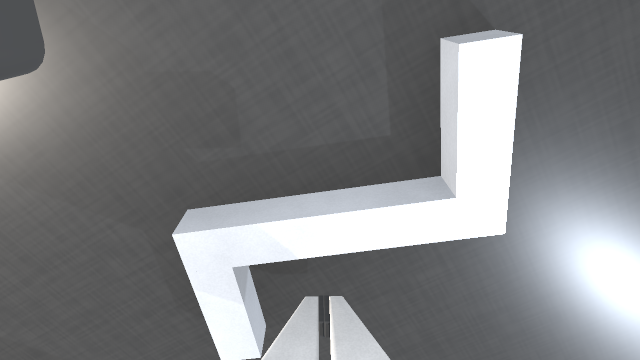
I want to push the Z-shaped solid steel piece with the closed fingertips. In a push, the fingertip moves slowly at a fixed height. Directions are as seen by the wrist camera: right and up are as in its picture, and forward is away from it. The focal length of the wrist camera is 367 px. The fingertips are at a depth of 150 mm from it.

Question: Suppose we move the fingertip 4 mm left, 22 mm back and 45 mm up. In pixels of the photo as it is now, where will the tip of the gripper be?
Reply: (311, 194)

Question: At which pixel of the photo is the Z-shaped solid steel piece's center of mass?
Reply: (337, 221)

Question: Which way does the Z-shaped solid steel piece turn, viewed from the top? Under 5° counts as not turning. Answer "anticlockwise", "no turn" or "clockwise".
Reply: clockwise
